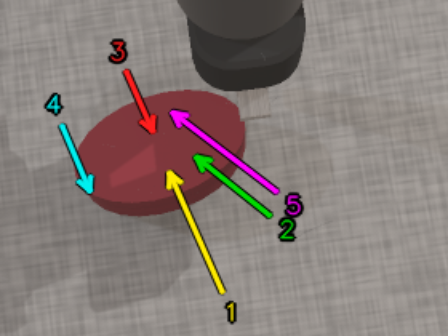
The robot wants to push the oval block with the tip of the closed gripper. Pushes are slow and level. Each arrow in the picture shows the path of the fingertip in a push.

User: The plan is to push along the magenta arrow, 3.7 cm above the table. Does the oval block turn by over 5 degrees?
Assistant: Yes.
